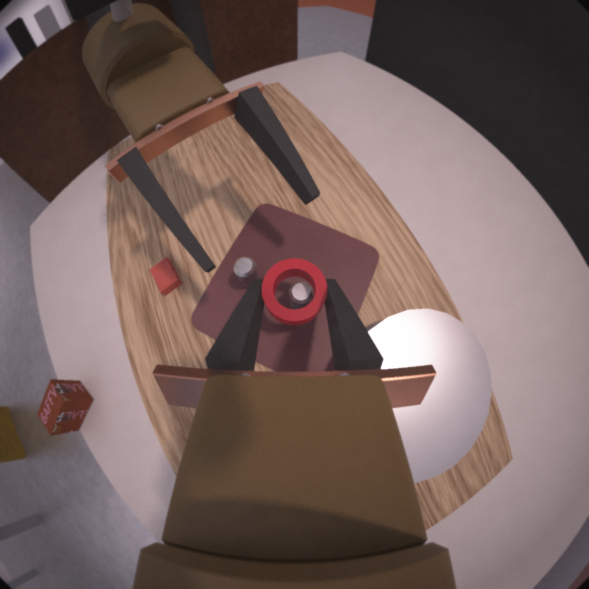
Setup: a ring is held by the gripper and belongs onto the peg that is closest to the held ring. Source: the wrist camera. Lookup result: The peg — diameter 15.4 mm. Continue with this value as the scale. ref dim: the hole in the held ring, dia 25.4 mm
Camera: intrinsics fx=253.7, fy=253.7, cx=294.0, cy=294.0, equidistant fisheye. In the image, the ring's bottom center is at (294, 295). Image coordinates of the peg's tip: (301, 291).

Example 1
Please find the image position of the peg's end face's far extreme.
(301, 283)

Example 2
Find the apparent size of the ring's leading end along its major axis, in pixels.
60

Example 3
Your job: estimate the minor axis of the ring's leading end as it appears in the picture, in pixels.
58

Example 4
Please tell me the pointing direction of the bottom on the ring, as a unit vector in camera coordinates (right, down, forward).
[0.00, 0.29, 0.96]

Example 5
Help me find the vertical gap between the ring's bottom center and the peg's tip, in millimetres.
0.2

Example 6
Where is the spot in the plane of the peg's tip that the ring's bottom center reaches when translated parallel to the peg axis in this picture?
(294, 295)

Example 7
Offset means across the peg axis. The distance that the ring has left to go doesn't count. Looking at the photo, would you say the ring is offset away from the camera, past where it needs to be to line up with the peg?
No
